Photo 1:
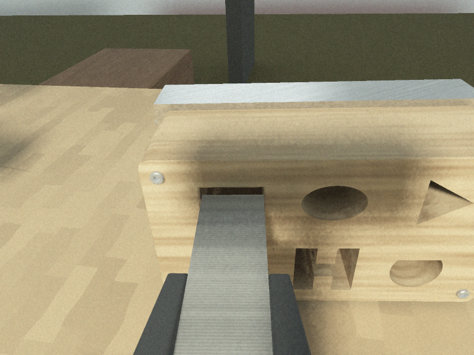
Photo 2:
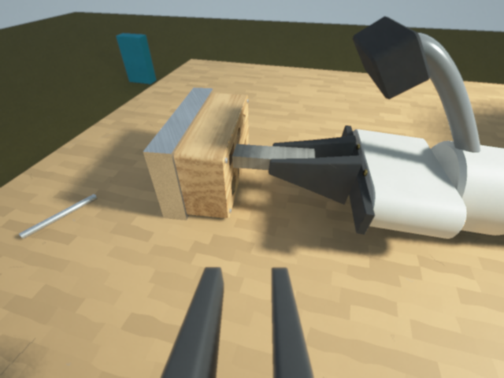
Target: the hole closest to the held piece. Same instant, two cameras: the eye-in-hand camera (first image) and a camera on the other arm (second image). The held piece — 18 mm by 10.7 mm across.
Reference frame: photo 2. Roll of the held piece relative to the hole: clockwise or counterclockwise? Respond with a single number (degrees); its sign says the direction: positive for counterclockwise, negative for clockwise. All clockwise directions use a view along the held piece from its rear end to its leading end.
0.0
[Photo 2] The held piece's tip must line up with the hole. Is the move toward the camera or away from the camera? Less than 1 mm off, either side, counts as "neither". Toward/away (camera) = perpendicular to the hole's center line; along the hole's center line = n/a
neither
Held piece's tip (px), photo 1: [233, 209]
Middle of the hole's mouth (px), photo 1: [232, 204]
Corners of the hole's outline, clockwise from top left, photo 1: [198, 188], [263, 188], [263, 219], [202, 219]
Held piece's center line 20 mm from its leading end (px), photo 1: [230, 259]
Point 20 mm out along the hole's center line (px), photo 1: [228, 252]
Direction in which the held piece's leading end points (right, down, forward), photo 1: [0.03, -0.55, 0.83]
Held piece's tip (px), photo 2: [234, 155]
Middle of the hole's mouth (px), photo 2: [231, 155]
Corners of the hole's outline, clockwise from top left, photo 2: [233, 142], [234, 155], [229, 169], [228, 156]
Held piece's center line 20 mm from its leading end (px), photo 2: [259, 157]
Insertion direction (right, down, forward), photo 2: [-0.99, -0.08, 0.11]
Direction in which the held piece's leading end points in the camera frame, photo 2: [-0.99, -0.08, 0.10]
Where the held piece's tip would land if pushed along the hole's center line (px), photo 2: [231, 155]
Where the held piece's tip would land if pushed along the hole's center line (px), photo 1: [233, 204]
